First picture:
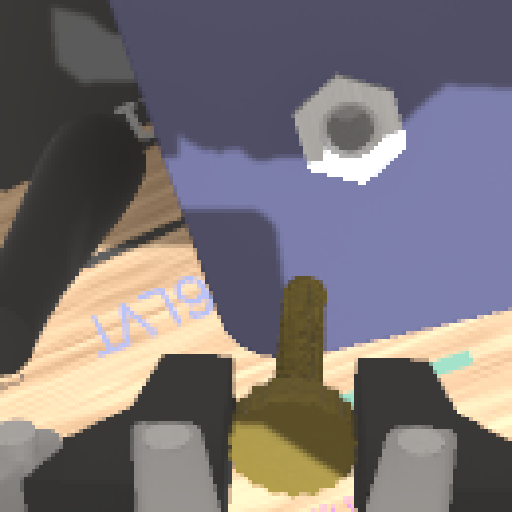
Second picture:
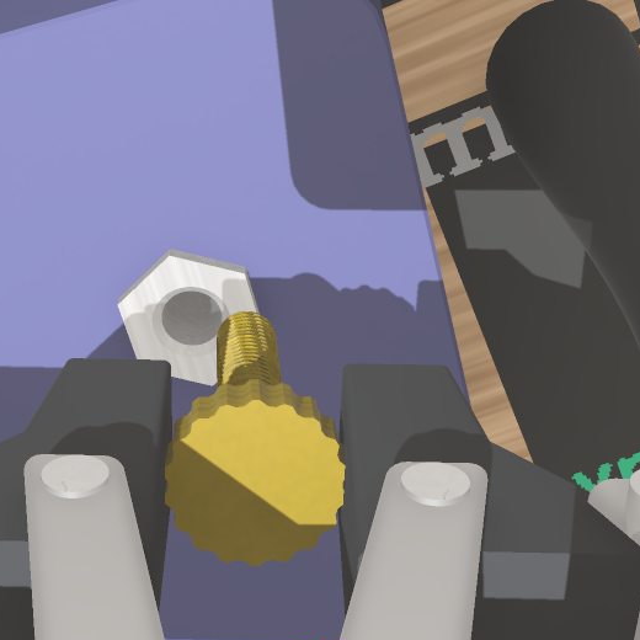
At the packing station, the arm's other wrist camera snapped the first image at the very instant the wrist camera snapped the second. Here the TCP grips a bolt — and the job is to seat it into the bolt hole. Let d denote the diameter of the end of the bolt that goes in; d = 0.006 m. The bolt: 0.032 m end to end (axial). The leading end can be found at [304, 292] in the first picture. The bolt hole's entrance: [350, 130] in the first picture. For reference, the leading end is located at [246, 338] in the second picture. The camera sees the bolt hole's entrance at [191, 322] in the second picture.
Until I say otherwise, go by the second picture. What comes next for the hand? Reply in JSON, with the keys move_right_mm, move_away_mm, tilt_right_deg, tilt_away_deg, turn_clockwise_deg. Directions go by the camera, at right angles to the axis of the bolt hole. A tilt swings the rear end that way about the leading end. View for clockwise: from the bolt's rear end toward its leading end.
{"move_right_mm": -6.0, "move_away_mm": 14.4, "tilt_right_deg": -2, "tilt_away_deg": 7, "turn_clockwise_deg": 0}
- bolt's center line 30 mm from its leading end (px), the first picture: [293, 437]
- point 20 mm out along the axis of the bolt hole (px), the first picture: [356, 171]
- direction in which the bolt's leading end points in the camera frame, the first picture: [0.08, -0.64, 0.77]
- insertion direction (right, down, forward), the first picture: [0.04, -0.53, 0.84]
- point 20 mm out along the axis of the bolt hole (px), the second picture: [182, 407]
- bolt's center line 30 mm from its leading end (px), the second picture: [254, 473]
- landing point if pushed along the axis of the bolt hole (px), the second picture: [250, 215]
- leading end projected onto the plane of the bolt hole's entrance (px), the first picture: [304, 213]
